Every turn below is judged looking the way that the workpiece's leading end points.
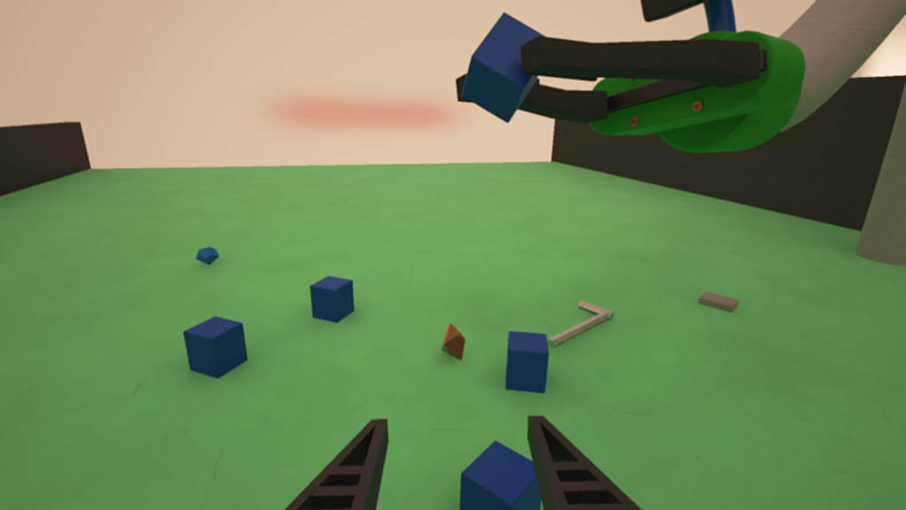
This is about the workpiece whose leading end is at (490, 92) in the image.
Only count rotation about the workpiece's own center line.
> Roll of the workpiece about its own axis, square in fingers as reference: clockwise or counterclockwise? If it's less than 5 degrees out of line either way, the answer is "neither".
clockwise
